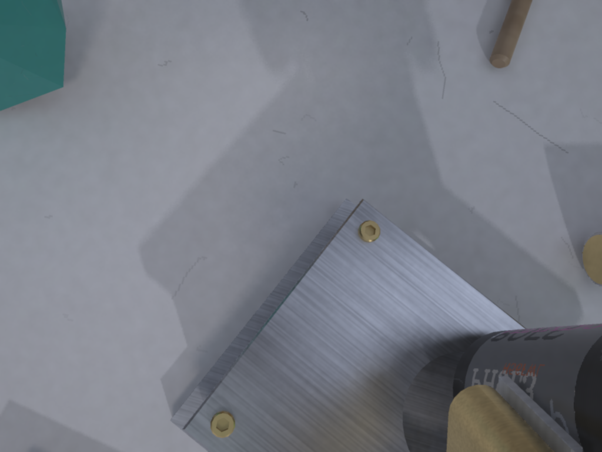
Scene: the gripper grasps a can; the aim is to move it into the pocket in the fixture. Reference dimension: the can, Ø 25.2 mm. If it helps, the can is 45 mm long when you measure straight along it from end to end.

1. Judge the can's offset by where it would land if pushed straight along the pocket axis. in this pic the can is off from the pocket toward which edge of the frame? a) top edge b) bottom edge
a
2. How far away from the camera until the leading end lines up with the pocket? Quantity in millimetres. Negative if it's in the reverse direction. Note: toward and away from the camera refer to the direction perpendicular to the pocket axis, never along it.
-5.5
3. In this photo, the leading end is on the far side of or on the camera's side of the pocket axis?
Far side
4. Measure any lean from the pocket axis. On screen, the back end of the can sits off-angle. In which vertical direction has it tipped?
Up
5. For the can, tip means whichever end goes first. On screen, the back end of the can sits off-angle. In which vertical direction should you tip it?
Down
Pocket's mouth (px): (466, 420)
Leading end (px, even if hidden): (506, 394)
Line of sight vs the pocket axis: 27.2°
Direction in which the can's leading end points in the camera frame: [-0.16, 0.25, 0.96]
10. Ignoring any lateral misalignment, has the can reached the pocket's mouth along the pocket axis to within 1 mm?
No
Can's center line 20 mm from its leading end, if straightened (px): (572, 408)
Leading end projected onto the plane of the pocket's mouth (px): (496, 392)
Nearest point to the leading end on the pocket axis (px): (474, 423)
